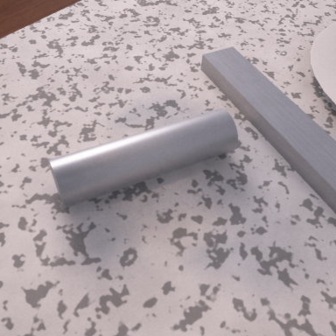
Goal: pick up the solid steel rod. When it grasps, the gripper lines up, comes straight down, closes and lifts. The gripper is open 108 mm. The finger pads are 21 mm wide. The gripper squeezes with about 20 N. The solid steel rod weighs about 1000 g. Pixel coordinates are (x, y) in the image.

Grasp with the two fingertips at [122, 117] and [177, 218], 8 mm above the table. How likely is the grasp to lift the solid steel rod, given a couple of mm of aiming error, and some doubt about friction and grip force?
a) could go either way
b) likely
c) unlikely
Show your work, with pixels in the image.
Way in: clear.
The fingers overlap it by 27 mm from their tips.
Width at the pads: 34 mm
Once gripped, the pads press on it head-on.
Weight: about 1000 g
Center of mass: [147, 155], 0 mm horizontally from the middle of where it's gripped
The pads can hold that.
Answer: b
